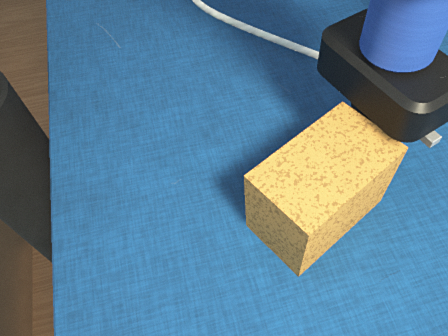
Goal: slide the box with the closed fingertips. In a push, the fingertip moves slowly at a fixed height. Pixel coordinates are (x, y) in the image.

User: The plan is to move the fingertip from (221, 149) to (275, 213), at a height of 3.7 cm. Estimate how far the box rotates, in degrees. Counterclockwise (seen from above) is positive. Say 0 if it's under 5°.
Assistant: 33
